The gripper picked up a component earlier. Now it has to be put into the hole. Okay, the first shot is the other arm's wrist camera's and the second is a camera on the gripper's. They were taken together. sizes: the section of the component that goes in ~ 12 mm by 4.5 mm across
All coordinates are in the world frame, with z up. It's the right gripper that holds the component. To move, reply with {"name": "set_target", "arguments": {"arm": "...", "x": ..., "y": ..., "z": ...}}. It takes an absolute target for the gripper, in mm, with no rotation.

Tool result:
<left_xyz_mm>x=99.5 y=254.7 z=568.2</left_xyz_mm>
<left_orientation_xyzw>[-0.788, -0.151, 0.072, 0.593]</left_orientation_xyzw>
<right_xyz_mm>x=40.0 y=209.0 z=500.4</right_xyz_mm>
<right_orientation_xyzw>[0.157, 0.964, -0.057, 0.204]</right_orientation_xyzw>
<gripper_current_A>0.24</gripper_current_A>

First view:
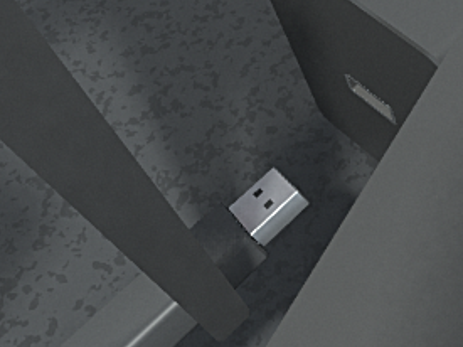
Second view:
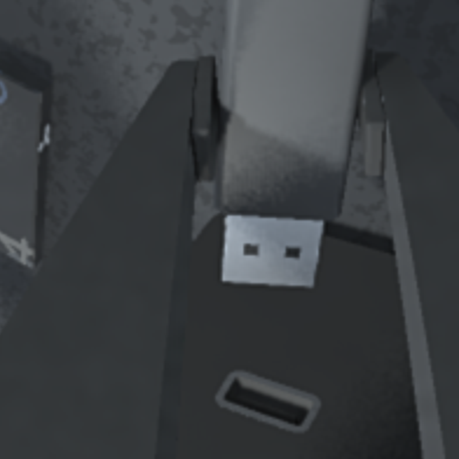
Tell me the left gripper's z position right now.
568.2 mm
